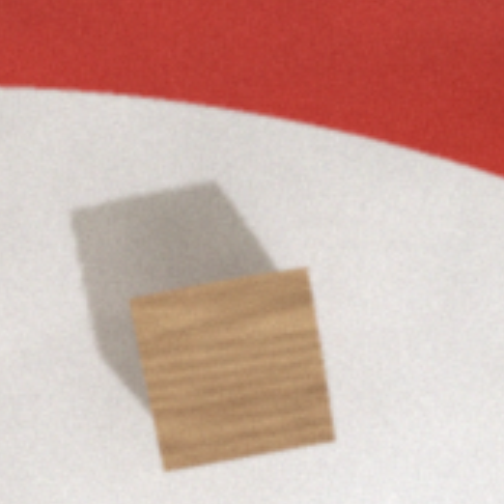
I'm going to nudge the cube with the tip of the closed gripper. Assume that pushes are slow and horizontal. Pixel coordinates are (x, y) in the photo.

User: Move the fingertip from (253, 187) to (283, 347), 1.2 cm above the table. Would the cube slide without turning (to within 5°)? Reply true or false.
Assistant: false
